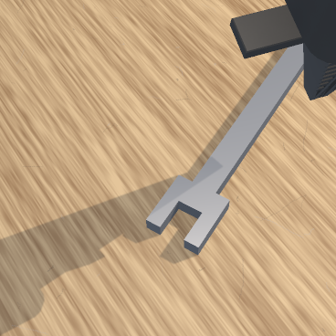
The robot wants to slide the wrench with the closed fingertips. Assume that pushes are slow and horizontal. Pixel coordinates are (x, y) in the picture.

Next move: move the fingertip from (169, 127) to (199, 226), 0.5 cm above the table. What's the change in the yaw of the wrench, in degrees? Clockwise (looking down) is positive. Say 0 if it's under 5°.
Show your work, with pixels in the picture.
In the picture, it goes mostly down.
The center of mass is at (242, 135).
The push's line passes left of the center of mass.
Pushing down, left of the center of mass, turns it counterclockwise.
Answer: -18
